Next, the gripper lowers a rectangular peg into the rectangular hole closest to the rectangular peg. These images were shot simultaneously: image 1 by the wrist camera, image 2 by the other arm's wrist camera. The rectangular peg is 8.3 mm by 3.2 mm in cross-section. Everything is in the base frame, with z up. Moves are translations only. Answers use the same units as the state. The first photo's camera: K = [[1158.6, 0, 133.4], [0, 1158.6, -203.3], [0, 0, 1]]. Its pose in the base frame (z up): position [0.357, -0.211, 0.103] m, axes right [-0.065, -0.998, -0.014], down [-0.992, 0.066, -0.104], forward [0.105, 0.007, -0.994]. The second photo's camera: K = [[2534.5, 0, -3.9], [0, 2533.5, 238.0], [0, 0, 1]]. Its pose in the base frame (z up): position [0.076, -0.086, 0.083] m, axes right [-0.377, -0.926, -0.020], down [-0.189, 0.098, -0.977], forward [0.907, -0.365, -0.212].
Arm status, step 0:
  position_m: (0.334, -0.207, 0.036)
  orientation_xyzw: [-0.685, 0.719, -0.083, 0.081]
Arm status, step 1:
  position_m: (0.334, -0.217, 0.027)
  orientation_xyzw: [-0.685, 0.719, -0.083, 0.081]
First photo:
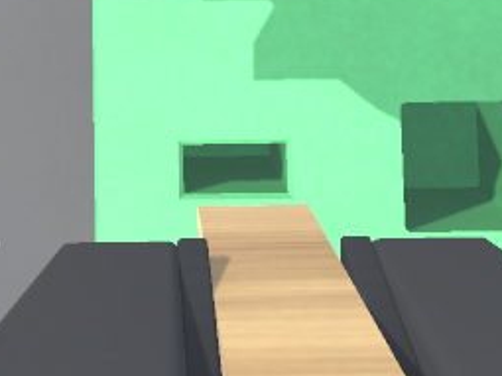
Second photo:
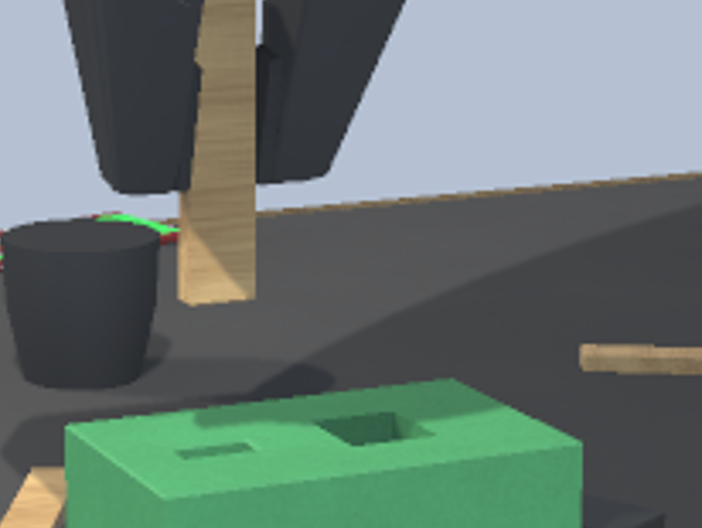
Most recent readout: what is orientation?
[-0.685, 0.719, -0.083, 0.081]

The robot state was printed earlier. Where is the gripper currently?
(0.334, -0.217, 0.027)

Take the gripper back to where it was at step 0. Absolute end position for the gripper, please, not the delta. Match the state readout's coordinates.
(0.334, -0.207, 0.036)
